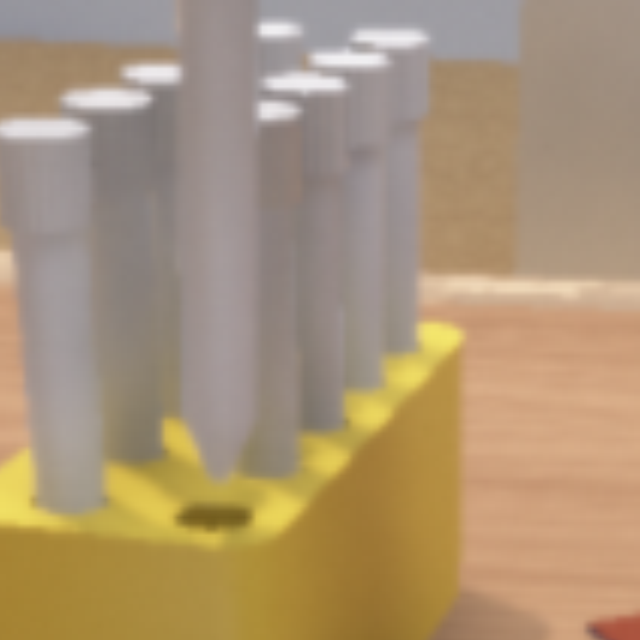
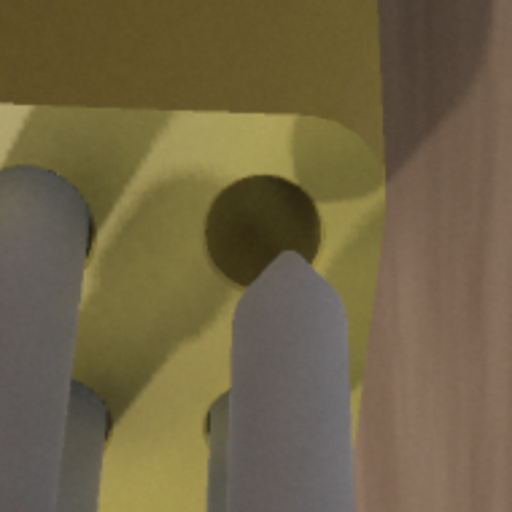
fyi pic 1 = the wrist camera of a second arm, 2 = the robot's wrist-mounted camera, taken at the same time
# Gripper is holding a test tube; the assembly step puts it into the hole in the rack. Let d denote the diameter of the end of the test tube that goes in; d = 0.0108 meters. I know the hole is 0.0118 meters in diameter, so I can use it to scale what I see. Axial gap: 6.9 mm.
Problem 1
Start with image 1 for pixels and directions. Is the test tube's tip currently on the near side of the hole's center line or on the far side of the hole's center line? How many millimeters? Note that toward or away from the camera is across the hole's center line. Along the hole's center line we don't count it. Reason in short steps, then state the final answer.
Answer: Image 1: leading end at [219, 479], hole at [214, 515]
Image 2: leading end at [288, 264], hole at [263, 237]
Let g be the gap along the axis, d the offset away from image 1's camera, and s the offset to the right in image 1
s ≈ 0.9 mm
In image 1 it looks 5.3 mm out along the axis: 0.93 g + 0.36 d = 5.3
In image 2 it looks 2.6 mm across the axis (right is positive): -0.94 d - 0.35 s = 2.6
Solving: g = 6.9 mm, d = -3.1 mm
So: 3.1 mm to the near side

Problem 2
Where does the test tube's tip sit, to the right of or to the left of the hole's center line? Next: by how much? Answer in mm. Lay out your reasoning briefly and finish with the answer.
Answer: Leading end at [219, 479], hole at [214, 515]
Gap along the axis ≈ 6.9 mm
Pushed straight in, it lands at [221, 522]
Its miss has a component of 6.1 px right
Scale that way ≈ 6.74 px/mm
Offset = 6.1 / 6.74 = 0.9 mm
So: 0.9 mm right

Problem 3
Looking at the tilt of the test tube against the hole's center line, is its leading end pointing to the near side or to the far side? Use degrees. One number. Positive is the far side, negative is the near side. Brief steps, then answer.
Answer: If it were straight, the test tube would be seen about 70° from end-on
It's seen about 68° from end-on
Its rear end leans 70 - 68 = 2° to the near side, so its leading end points to the far side
So: +2

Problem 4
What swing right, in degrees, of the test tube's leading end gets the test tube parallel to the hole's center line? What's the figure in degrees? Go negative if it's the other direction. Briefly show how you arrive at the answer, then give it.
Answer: Leading end at [219, 479]
50 mm back along its center line: [218, 137]
If it were straight, that would be at [203, 134]
The difference has a component of 14.9 px right
At about 7.41 px/mm, that's 14.9 / 7.41 = 2.0 mm
Its rear end leans asin(2.0 / 50) = 2° that way, so its leading end points left
So: +2
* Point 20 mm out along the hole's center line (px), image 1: [208, 387]
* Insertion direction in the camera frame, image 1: [-0.03, 0.88, 0.48]
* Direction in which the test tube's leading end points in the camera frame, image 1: [-0.07, 0.86, 0.50]
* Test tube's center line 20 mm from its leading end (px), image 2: [289, 399]
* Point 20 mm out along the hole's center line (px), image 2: [259, 374]
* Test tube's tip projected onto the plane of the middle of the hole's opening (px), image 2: [289, 219]

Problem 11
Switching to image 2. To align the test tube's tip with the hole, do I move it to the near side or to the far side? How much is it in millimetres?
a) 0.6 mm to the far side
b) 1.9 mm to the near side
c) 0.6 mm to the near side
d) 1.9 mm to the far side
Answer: d

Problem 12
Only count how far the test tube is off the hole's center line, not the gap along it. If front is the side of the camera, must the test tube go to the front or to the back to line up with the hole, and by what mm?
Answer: To the back, 1.9 mm.
